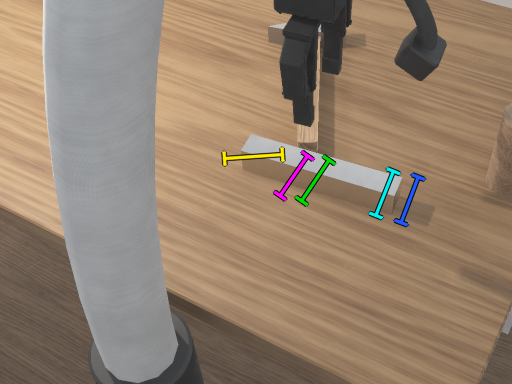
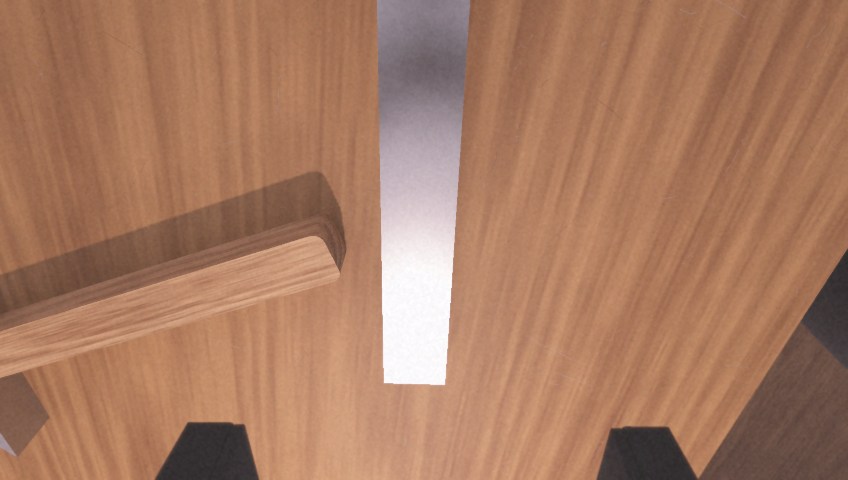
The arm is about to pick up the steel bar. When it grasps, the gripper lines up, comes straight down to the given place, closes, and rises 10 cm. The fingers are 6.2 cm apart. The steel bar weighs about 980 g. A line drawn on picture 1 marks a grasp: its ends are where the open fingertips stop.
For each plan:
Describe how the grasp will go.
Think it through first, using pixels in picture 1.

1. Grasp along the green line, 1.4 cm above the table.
Open fingertips: (301, 200) and (329, 160)
Way in: clear.
The fingers overlap it by 1.6 cm from their tips.
Width at the pads: 2.6 cm
Once gripped, the pads press on it head-on.
Weight: about 980 g
Center of mass: (319, 173), 0.1 cm horizontally from the middle of where it's gripped
The pads can hold that.
Answer: It's held firmly, and lifts cleanly.
